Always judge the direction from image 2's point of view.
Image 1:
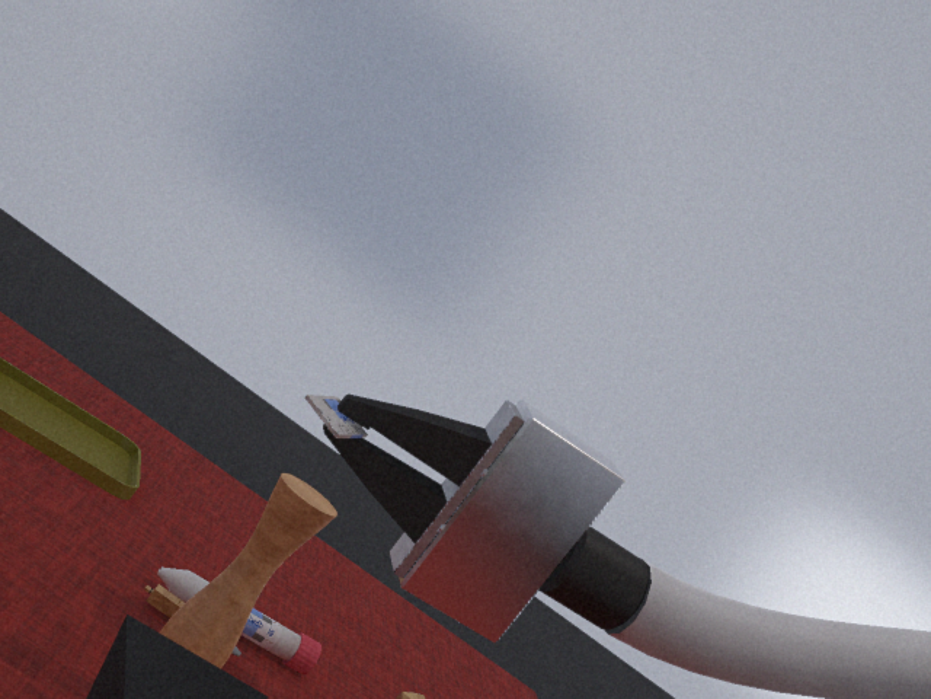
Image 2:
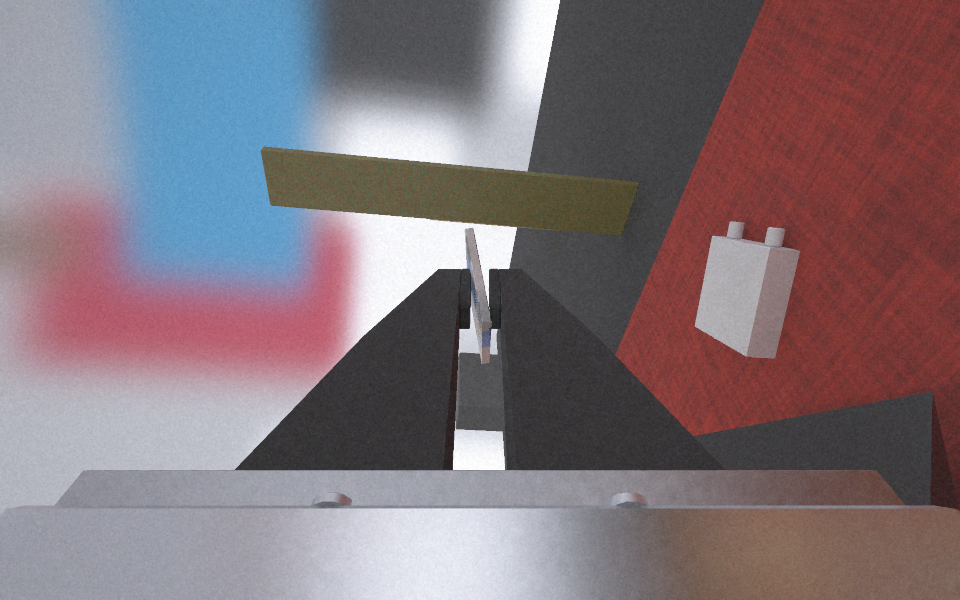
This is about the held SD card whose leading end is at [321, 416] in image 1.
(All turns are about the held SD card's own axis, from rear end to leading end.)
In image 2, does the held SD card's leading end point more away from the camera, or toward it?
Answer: Away
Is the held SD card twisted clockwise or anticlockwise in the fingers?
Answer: Anticlockwise
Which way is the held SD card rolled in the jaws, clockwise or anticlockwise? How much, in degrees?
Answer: Anticlockwise, 9.8°
